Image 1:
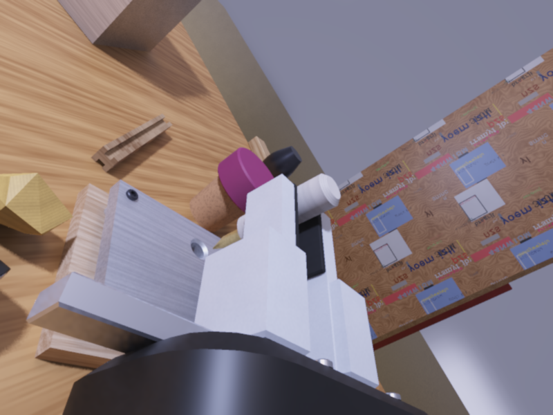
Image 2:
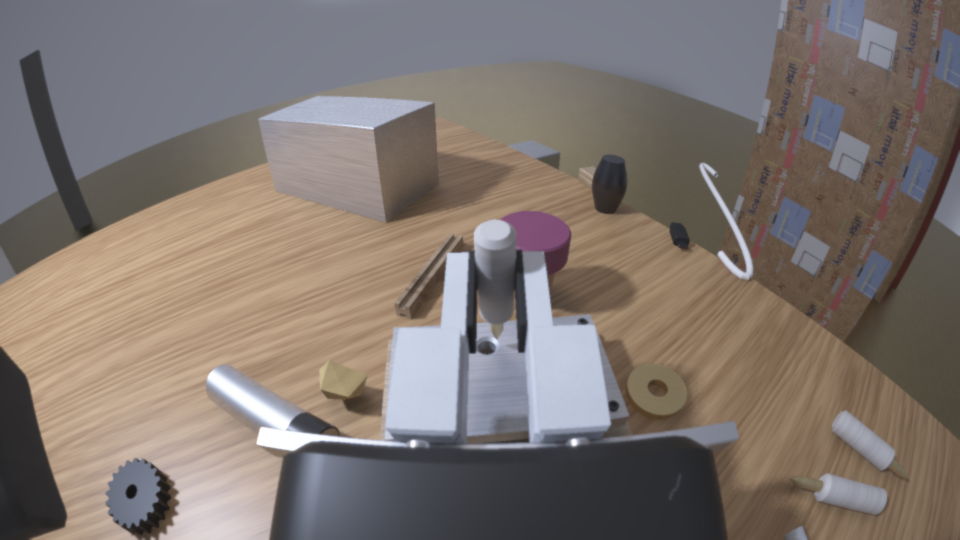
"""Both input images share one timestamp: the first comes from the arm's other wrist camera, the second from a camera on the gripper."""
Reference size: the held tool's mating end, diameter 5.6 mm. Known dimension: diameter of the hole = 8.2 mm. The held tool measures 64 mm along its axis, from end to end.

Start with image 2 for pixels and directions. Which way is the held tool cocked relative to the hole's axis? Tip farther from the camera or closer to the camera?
farther
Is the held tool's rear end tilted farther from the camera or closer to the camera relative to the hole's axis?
closer
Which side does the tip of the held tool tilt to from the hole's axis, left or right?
right
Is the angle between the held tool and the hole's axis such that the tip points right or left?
right
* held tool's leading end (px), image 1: (213, 248)
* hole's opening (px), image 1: (199, 248)
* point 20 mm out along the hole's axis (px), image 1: (232, 226)
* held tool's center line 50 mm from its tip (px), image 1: (303, 203)
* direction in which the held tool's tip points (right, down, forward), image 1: [-0.78, 0.41, 0.48]
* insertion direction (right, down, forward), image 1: [-0.79, 0.52, 0.32]
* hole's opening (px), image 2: (487, 345)
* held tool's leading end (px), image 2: (496, 338)
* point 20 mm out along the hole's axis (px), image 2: (487, 312)
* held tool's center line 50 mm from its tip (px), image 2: (495, 260)
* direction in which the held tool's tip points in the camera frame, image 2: [0.04, 0.66, 0.75]
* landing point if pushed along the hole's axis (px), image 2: (496, 345)
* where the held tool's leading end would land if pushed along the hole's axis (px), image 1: (206, 253)
